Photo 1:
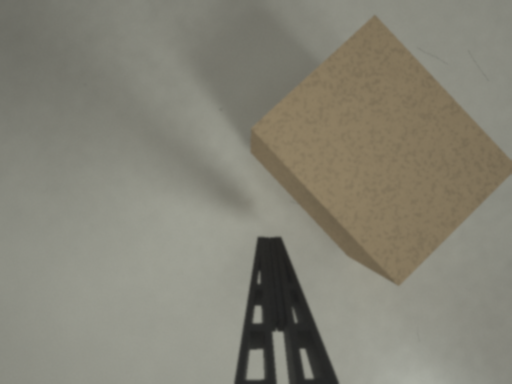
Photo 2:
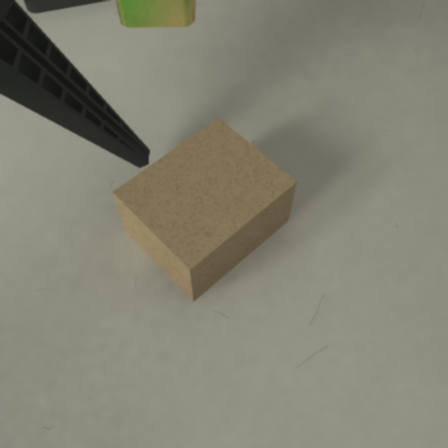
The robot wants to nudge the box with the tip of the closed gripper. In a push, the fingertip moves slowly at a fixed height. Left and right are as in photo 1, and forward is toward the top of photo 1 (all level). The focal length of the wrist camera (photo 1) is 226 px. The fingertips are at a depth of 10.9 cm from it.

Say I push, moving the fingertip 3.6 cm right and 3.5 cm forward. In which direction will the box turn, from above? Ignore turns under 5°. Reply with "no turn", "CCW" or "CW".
no turn
